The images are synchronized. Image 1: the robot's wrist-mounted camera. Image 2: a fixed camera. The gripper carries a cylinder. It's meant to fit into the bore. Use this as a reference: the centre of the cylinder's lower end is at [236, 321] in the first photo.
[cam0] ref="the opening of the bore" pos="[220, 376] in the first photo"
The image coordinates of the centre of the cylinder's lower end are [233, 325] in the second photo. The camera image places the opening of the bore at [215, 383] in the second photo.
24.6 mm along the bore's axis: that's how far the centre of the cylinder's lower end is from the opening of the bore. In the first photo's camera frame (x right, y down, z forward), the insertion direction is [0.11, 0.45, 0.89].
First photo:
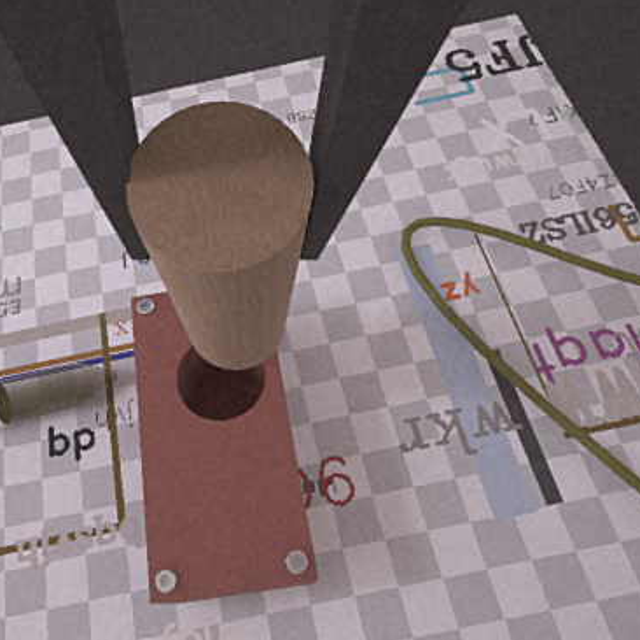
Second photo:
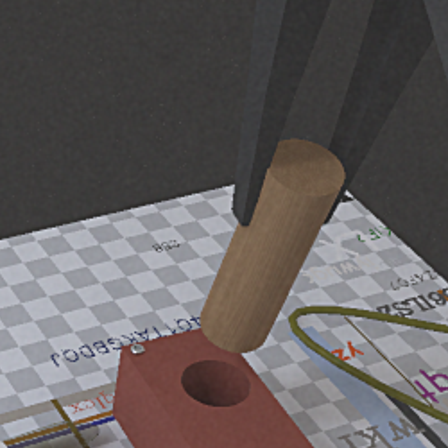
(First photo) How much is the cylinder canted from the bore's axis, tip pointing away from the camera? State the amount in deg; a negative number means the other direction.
11
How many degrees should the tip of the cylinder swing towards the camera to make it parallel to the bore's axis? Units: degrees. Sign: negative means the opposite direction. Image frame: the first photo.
11
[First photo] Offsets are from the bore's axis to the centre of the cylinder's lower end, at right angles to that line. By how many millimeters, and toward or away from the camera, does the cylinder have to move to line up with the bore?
7.2 mm toward the camera.
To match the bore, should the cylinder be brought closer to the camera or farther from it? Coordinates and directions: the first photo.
Closer
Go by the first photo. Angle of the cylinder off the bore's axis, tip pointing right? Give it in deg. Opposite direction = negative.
-1
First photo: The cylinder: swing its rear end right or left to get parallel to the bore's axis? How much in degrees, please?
1° left
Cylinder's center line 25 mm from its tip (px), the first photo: [233, 299]
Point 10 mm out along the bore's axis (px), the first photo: [217, 366]
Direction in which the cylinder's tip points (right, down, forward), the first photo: [0.05, 0.27, 0.96]
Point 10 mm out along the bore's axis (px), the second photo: [219, 366]
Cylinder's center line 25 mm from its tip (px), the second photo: [250, 287]
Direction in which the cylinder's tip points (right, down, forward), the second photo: [-0.14, 0.56, 0.81]
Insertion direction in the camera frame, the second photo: [-0.04, 0.70, 0.71]
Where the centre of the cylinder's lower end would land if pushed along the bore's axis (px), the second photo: [224, 367]
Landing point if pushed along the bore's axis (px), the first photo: [242, 350]
